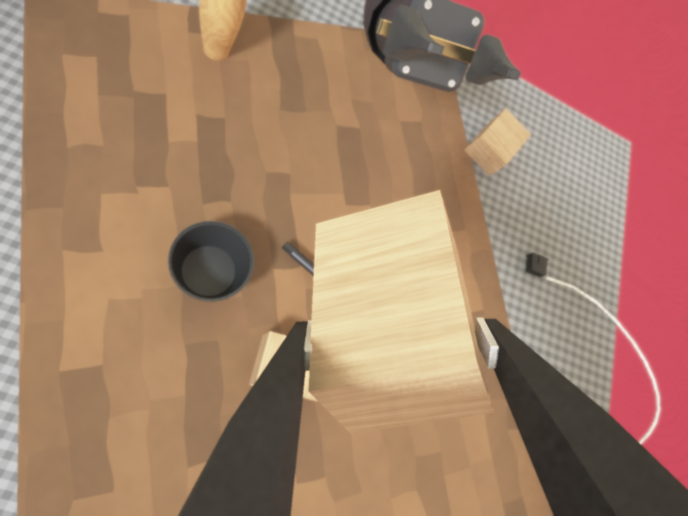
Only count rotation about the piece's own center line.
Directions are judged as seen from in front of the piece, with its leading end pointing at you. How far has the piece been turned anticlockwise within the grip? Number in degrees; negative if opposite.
-19.6
